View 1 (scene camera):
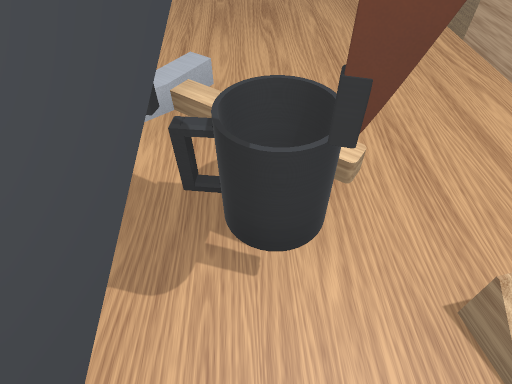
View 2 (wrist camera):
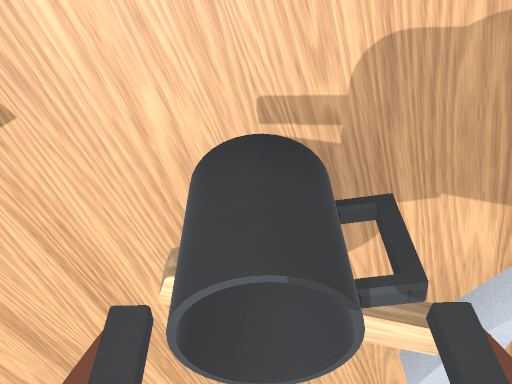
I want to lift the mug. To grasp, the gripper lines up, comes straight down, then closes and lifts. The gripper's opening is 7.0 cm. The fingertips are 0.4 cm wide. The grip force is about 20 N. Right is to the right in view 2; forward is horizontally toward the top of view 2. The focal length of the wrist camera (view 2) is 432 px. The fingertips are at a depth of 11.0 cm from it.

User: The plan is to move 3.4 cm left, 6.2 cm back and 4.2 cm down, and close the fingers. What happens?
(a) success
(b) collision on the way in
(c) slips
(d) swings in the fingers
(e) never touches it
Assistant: a

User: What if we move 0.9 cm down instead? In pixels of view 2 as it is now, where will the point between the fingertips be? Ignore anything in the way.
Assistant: (288, 283)

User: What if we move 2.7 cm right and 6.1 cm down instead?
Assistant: (351, 167)

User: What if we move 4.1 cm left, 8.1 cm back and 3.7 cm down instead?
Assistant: (180, 352)

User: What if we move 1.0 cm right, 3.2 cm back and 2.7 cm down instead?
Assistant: (308, 298)

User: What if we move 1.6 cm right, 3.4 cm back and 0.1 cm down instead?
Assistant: (335, 372)

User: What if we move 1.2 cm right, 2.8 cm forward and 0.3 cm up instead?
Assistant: (357, 242)

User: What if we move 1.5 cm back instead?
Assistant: (288, 343)
